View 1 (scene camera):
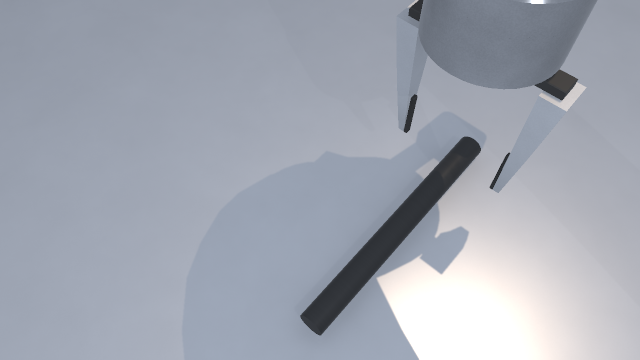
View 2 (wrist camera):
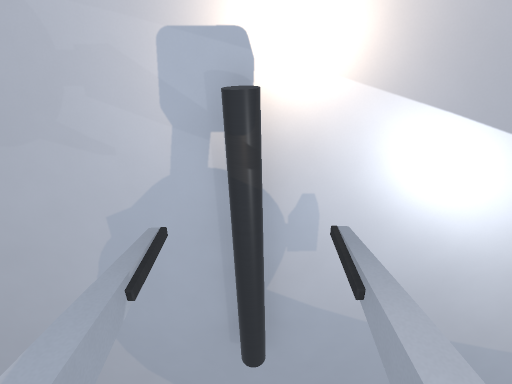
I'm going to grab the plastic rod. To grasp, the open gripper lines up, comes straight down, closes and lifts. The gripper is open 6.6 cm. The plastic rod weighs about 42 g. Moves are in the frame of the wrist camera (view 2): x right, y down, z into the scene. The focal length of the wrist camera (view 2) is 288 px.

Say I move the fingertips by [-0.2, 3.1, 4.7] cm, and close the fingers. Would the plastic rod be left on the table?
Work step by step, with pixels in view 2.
Open fingertips: [189, 275] and [306, 274]
Their height above the table: 2.1 cm
Way in: clear.
Between the pads: nothing. They close 0.3 cm short of it.
Answer: Yes.
